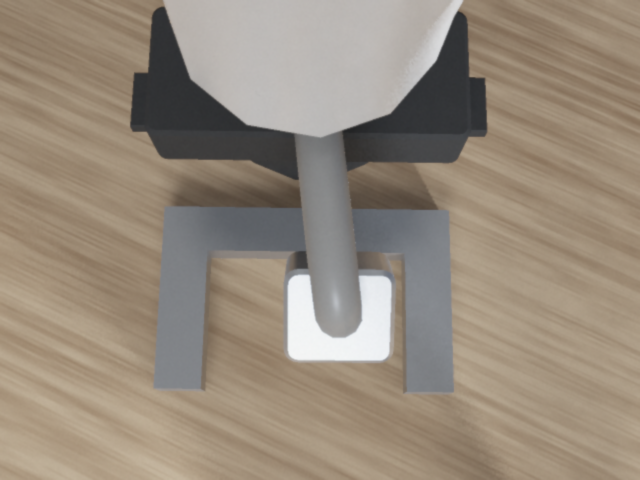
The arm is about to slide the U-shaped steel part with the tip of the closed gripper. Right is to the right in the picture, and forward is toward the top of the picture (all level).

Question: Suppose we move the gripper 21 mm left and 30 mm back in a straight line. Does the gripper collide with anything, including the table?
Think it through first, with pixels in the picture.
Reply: Path of the gripper's tip: (310, 175) to (262, 240)
Height above the table: 4 mm to 4 mm
After 18 mm, a finger hits the U-shaped steel part at (262, 207).
Answer: Yes.
